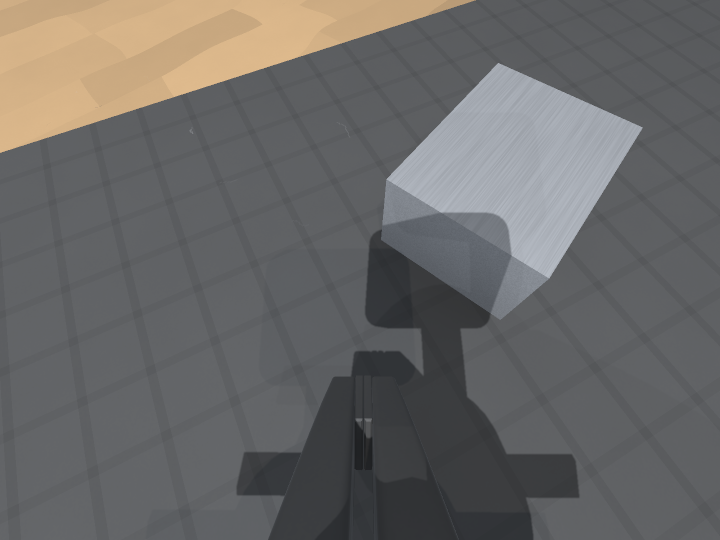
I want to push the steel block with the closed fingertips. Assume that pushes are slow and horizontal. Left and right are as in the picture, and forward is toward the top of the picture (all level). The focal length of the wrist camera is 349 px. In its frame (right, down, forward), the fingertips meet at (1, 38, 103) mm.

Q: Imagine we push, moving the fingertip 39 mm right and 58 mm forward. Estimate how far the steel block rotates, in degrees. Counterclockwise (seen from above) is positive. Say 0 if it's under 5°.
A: 0
